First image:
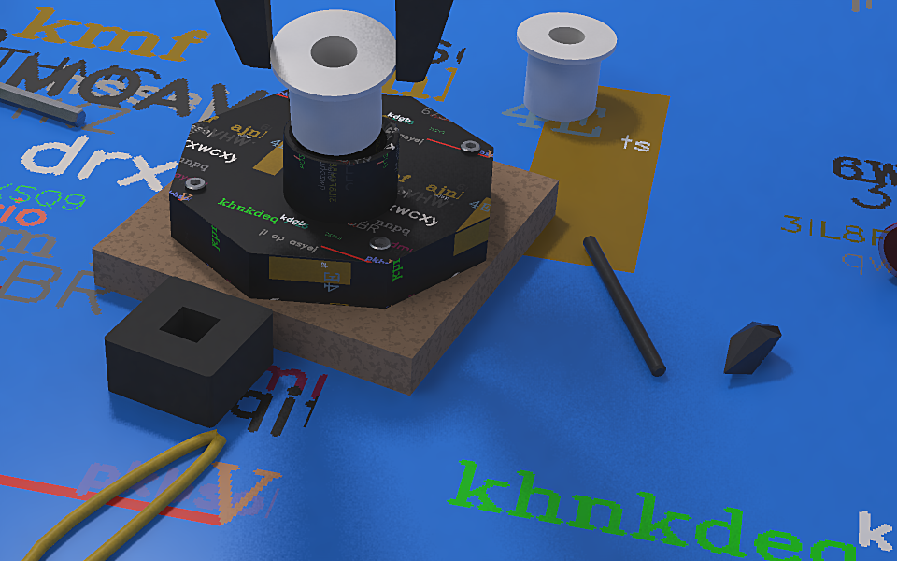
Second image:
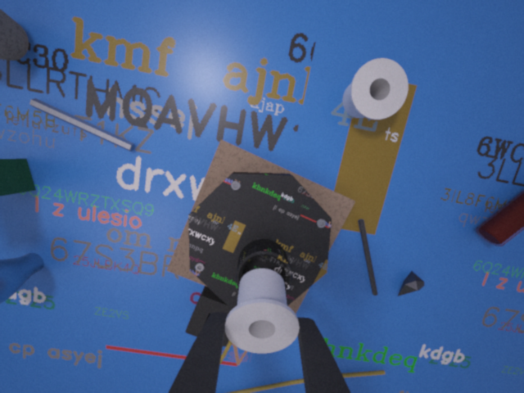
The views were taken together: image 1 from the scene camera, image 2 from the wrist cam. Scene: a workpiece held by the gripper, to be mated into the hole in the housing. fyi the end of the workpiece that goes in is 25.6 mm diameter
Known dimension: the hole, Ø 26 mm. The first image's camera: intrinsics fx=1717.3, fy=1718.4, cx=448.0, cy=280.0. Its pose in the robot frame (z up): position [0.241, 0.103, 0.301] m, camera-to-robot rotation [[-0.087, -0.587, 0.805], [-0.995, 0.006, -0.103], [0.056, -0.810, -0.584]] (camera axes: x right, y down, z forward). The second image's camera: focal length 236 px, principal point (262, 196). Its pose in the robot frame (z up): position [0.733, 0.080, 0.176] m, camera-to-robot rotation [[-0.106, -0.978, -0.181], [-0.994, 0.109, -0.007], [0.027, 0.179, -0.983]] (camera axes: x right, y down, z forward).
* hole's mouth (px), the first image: (341, 132)
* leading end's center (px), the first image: (336, 123)
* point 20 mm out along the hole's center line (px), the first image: (343, 69)
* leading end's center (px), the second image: (262, 286)
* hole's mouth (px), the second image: (264, 278)
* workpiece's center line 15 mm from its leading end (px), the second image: (262, 308)
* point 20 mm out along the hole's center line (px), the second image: (265, 298)
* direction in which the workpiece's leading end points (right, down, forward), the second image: [0.00, -0.41, 0.91]
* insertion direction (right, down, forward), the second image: [-0.03, -0.18, 0.98]
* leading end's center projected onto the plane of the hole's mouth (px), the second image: (261, 282)
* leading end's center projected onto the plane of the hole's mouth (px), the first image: (336, 136)
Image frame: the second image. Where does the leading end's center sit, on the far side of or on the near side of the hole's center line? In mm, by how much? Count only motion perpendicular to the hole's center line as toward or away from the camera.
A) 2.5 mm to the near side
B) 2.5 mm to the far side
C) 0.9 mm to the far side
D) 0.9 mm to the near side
B
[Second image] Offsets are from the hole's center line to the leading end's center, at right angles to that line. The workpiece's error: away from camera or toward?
Away from the camera.
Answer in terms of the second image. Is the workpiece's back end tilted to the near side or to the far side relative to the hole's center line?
far side
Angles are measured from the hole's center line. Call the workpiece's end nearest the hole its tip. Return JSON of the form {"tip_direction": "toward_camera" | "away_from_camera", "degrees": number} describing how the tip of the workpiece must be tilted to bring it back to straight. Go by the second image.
{"tip_direction": "away_from_camera", "degrees": 14}
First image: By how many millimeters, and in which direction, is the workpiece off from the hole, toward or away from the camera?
2.5 mm toward the camera
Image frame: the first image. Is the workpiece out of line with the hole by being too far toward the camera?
Yes
